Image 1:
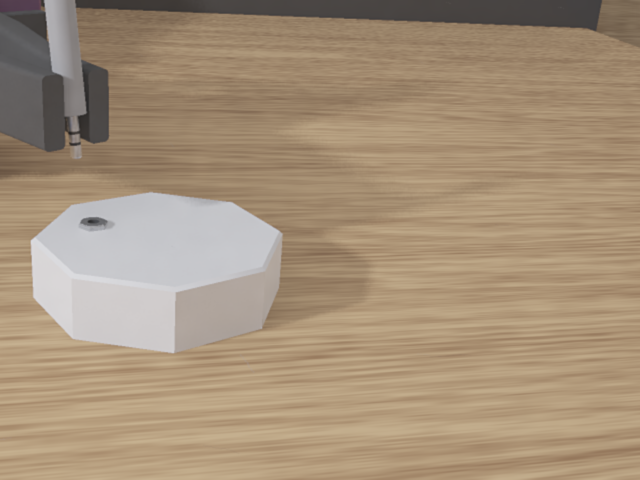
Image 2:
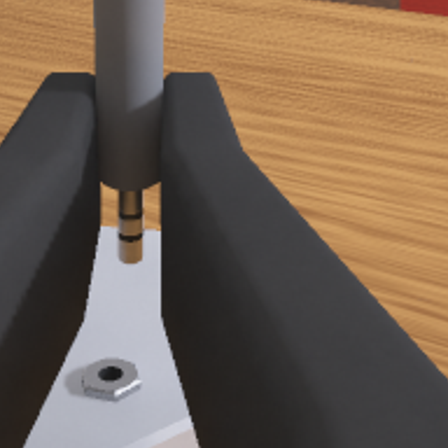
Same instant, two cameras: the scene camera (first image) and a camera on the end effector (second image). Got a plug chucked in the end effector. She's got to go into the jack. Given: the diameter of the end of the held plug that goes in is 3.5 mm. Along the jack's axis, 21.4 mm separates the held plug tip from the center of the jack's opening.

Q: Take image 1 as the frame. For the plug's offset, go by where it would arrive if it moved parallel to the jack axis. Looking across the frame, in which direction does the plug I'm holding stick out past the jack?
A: To the left.
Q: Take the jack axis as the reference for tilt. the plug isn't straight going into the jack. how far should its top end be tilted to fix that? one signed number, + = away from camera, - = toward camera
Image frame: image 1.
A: -5.4°
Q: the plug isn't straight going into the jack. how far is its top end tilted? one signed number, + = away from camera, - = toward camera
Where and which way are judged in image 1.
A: +5.4°
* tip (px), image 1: [76, 157]
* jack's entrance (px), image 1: [93, 221]
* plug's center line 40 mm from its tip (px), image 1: [62, 27]
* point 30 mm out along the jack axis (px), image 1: [91, 132]
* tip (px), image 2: [130, 259]
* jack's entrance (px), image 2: [110, 374]
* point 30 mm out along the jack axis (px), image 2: [105, 194]
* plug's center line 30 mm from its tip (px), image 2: [129, 66]
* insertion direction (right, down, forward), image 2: [0.00, 0.95, 0.32]
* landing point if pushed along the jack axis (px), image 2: [132, 387]
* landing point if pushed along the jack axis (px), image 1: [78, 220]
